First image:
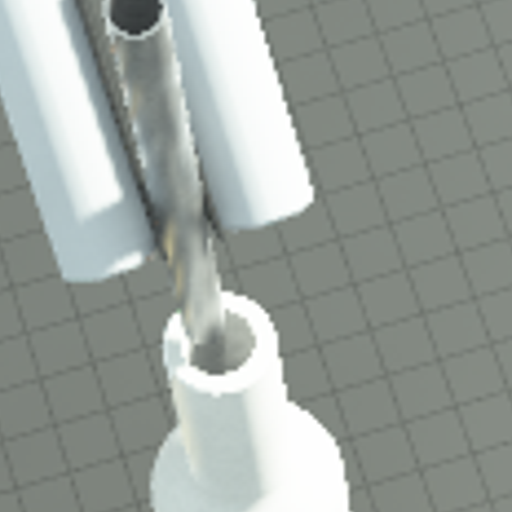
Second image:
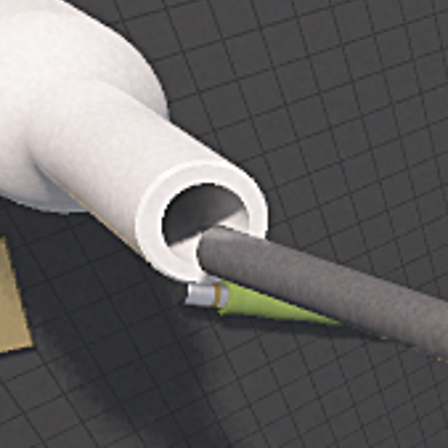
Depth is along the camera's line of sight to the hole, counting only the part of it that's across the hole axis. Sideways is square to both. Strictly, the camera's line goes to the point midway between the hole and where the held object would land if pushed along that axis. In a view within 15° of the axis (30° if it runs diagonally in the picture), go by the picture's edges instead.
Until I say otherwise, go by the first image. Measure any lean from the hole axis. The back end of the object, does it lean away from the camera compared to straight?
No
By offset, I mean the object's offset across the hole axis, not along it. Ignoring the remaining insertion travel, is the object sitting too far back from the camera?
Yes.
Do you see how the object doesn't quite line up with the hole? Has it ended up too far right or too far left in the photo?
It's ended up too far left.
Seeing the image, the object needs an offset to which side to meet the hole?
The right
